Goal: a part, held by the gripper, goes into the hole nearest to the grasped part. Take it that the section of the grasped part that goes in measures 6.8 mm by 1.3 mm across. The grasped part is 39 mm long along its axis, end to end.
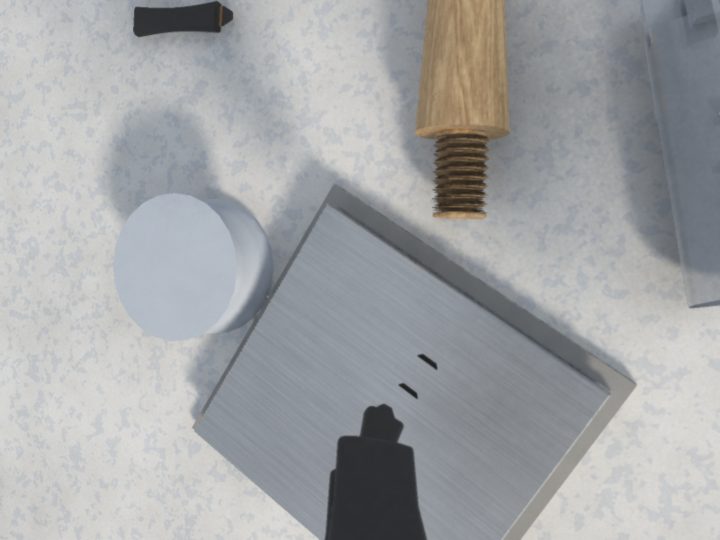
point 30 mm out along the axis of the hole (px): (375, 412)
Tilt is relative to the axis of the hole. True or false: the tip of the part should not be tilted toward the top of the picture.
True
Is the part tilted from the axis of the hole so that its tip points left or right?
left
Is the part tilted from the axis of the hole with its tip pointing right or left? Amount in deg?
7° left
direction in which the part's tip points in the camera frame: [0.20, -0.40, 0.89]
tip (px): (387, 406)
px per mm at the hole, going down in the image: 3.4
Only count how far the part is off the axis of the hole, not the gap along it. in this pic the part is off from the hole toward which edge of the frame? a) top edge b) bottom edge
a
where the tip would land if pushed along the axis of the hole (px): (419, 384)
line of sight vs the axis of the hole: 20°
